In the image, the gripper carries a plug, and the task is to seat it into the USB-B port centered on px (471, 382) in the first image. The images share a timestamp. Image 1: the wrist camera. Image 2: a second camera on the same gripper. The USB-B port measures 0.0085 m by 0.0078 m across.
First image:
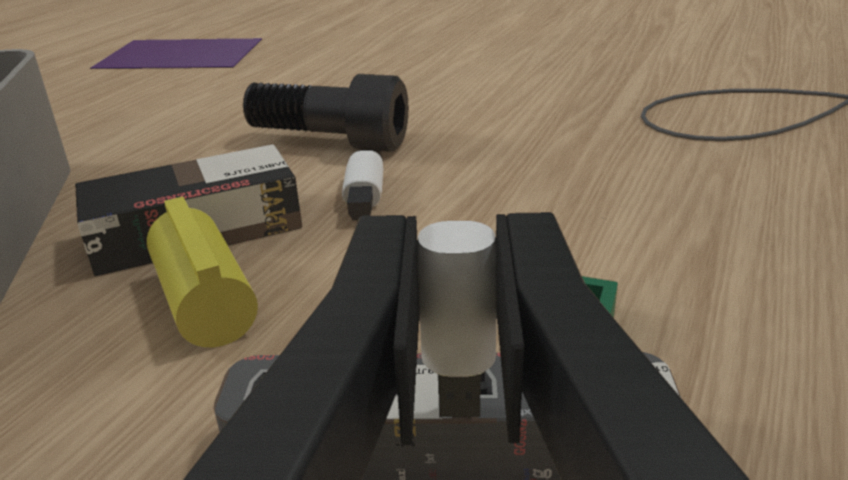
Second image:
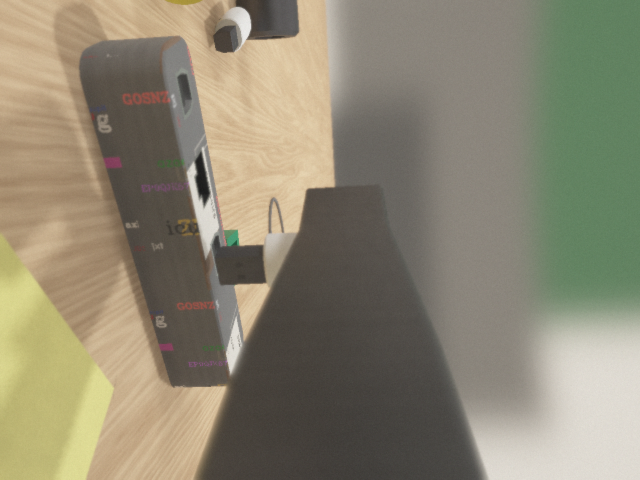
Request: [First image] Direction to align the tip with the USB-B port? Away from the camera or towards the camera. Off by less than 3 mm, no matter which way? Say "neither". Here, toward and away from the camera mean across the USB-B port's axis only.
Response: Away
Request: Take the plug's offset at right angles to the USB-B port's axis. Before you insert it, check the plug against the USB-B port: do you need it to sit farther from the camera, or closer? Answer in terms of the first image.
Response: Farther
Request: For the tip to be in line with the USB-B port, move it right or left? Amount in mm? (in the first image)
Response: Right, 3 mm
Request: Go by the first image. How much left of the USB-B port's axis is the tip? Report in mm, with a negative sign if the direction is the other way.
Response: +3
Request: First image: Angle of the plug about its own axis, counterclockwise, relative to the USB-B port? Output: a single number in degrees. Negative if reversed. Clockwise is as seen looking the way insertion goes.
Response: 0
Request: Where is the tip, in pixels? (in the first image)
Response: (459,404)
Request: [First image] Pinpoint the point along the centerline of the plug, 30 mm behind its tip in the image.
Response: (457,278)
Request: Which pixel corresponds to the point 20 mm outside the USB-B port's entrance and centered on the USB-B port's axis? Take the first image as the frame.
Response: (471,305)
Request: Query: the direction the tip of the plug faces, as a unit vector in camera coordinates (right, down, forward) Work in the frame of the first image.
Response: [0.04, 0.86, 0.51]
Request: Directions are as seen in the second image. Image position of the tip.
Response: (219,263)
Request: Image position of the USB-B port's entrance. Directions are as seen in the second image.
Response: (217,251)
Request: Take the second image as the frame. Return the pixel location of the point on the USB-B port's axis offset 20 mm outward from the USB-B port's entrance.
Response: (291,248)
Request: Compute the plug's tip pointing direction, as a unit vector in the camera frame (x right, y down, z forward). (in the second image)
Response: [-1.00, 0.04, 0.06]
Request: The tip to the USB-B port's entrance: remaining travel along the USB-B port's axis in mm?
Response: 3 mm
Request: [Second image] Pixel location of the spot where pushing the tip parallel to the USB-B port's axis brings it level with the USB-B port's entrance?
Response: (207,264)
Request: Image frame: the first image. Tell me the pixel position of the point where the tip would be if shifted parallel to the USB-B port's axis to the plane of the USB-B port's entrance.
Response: (459,416)
